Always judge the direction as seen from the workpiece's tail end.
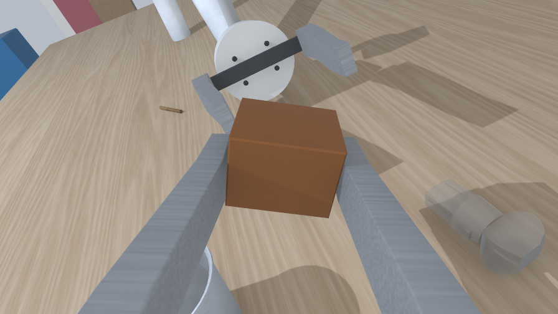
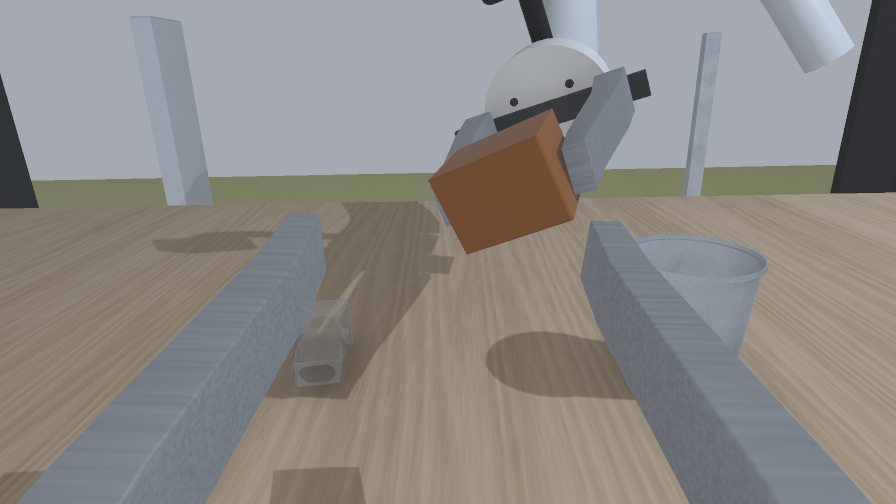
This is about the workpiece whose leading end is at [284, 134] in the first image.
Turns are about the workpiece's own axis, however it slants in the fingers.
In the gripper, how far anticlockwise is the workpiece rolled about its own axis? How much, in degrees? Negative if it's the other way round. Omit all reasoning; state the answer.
-6
